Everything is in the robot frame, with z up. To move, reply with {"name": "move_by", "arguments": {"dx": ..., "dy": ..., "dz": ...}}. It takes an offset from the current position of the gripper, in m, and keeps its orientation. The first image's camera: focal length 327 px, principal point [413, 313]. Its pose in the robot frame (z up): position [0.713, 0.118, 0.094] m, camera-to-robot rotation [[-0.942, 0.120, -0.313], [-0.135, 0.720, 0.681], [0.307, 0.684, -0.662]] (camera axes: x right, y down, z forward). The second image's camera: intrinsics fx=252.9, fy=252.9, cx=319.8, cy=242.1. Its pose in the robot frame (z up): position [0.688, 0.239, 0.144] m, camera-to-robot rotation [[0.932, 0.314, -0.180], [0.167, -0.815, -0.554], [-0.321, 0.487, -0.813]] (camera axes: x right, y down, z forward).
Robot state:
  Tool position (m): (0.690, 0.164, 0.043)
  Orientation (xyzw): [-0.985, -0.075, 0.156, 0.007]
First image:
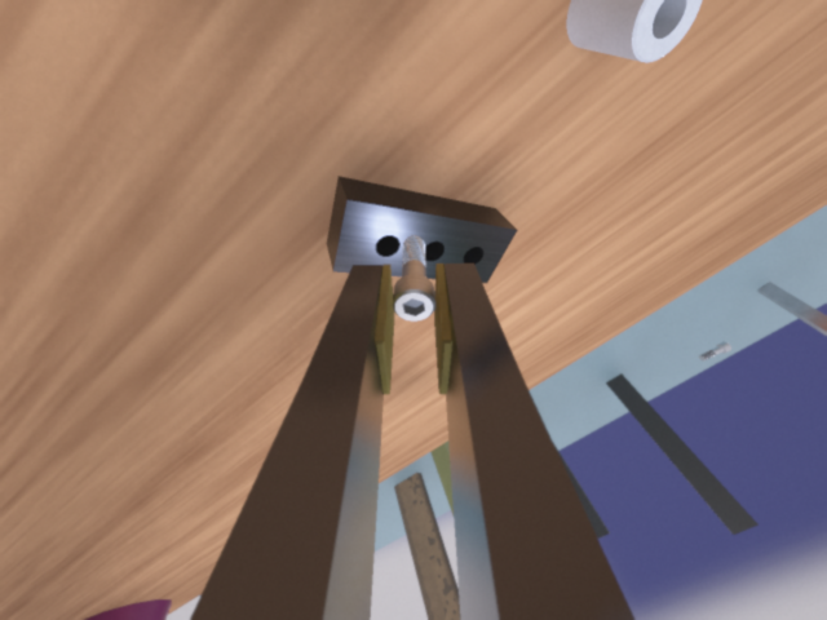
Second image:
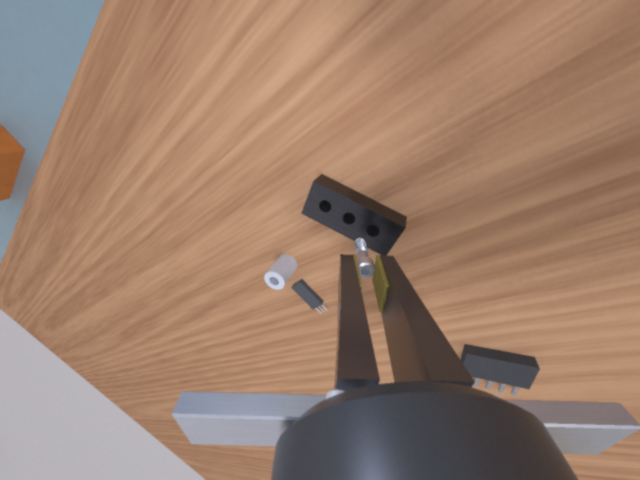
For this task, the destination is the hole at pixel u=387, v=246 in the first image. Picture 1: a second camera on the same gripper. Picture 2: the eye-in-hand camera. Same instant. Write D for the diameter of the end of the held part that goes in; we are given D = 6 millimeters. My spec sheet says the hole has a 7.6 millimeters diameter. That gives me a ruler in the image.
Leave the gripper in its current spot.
{"name": "move_by", "arguments": {"dx": 0.000, "dy": 0.000, "dz": 0.000}}
